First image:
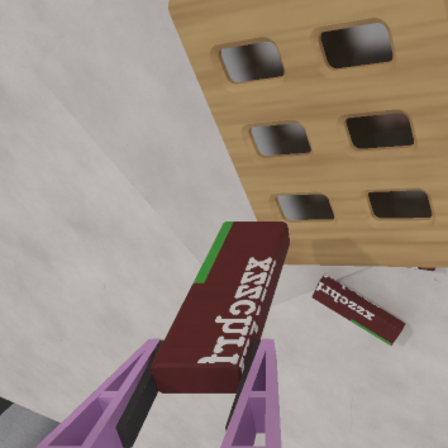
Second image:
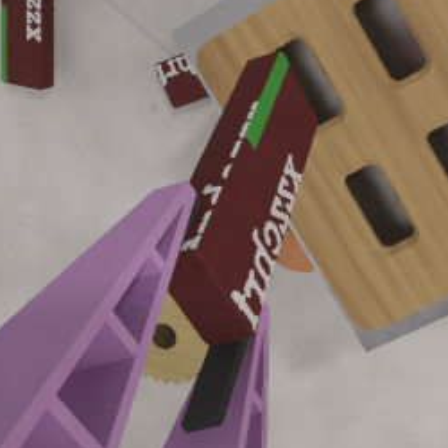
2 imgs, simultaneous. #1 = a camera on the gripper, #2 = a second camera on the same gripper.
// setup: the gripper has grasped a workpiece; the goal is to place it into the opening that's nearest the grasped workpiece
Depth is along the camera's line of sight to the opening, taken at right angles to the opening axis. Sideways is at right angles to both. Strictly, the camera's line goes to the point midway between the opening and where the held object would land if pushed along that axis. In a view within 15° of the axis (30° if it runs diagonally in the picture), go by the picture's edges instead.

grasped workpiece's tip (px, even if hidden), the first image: (257, 233)
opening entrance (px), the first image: (302, 211)
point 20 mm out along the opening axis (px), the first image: (271, 243)
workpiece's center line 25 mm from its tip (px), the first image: (238, 280)
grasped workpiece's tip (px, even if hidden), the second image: (283, 92)
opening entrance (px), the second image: (302, 84)
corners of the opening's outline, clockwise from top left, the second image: (262, 56), (297, 35), (343, 113), (308, 132)
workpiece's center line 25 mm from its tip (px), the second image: (257, 159)
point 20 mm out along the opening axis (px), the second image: (267, 102)
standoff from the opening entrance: 24.1 mm
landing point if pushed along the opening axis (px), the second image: (324, 72)
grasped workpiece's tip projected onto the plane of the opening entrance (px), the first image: (295, 194)
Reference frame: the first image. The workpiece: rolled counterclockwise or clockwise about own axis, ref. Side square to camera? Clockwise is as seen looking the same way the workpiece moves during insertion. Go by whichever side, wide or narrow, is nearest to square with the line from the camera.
counterclockwise
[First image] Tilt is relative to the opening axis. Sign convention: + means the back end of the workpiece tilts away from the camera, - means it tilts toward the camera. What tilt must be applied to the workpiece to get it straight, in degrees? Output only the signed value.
+18
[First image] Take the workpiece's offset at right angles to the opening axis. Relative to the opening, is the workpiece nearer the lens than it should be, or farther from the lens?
Nearer
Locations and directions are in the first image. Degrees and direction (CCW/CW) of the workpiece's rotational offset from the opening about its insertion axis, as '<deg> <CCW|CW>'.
13 CW
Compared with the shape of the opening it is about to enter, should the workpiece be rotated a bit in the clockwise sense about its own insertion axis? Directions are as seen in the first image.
No
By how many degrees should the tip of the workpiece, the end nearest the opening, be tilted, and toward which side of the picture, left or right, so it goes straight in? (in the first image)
12° to the right
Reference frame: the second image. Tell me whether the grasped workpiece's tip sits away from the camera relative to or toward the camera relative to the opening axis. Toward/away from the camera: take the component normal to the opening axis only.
toward
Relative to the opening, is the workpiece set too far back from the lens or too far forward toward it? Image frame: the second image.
Too far forward toward the lens, 6.5 mm.
